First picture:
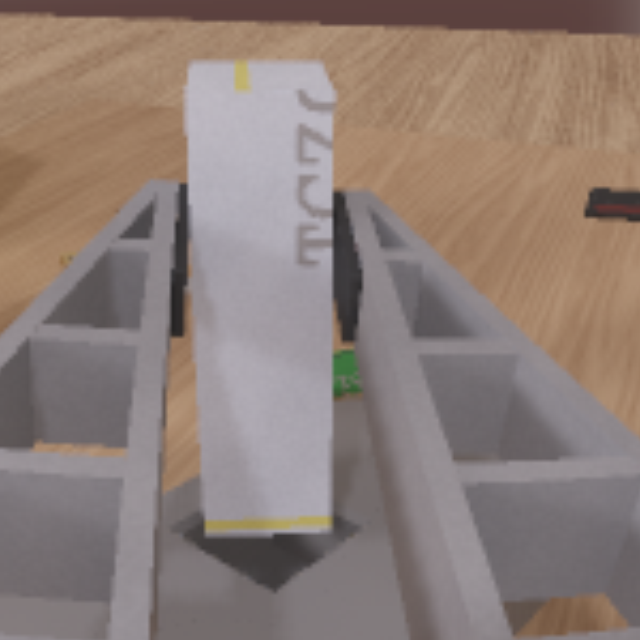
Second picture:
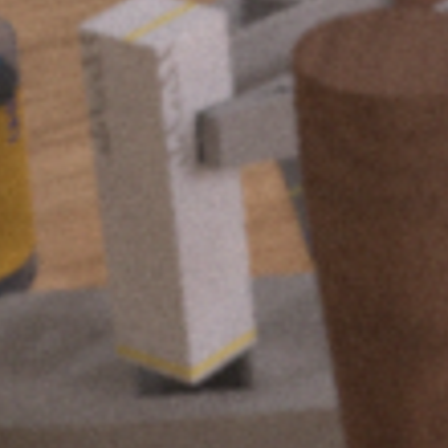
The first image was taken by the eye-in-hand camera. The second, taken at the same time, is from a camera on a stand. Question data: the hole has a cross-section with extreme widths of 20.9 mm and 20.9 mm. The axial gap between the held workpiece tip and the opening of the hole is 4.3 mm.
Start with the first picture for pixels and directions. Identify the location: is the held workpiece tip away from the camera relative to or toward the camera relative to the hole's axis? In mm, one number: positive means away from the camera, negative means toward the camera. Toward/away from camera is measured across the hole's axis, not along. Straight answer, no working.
1.7
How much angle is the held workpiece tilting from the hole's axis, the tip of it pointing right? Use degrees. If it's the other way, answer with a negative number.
-1.4
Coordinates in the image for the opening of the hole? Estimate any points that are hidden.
(270, 526)
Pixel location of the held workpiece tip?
(265, 499)
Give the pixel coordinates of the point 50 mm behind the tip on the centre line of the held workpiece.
(258, 209)
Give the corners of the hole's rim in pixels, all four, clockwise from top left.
(179, 528), (269, 475), (362, 521), (273, 584)
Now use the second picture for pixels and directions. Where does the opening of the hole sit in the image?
(191, 364)
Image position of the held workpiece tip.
(186, 349)
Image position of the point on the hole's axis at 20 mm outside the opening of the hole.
(185, 274)
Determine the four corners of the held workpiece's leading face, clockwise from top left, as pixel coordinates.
(117, 357), (181, 317), (255, 342), (192, 383)
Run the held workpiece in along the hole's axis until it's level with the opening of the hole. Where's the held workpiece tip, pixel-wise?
(188, 369)
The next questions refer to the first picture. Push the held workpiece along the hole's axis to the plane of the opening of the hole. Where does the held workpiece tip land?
(266, 520)
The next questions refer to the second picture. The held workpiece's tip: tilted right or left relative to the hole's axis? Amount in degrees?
right, 1.9°
